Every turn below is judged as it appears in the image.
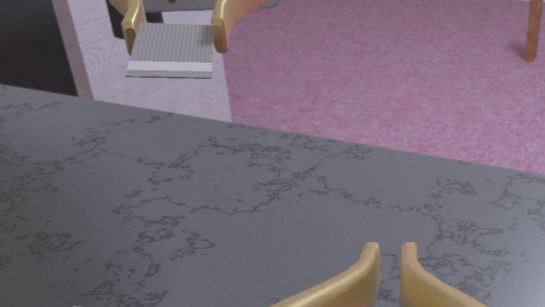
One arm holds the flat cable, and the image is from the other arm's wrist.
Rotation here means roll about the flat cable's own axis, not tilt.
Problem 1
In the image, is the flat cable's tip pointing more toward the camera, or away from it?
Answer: toward
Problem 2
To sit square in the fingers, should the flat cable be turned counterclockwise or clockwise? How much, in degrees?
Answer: counterclockwise, 4°
